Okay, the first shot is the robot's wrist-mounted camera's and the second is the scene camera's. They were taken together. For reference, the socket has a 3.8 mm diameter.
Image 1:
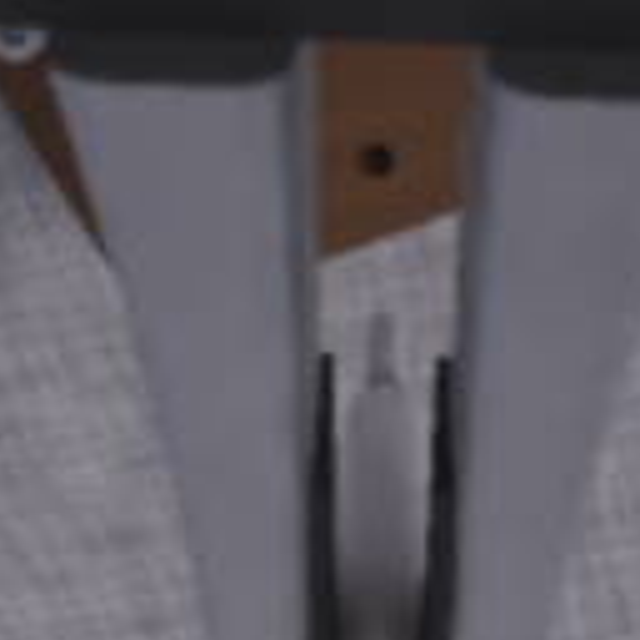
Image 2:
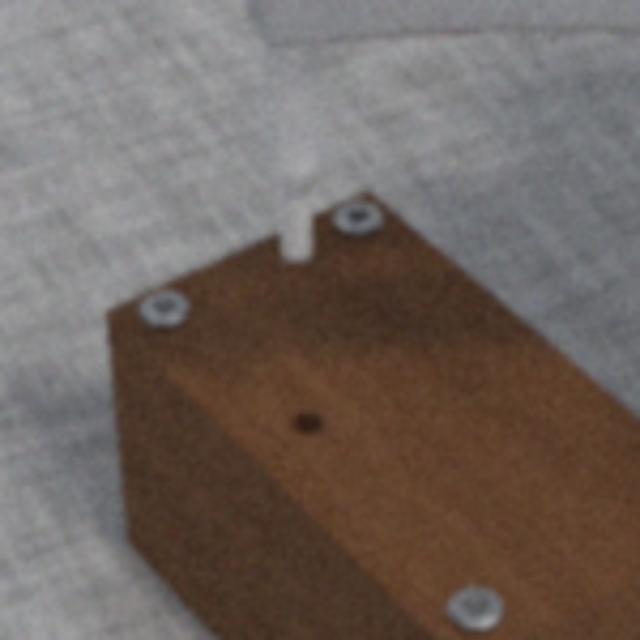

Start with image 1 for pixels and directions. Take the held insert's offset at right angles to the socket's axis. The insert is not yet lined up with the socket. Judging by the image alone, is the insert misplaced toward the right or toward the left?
Toward the right
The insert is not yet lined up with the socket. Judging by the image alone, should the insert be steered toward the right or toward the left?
Toward the left
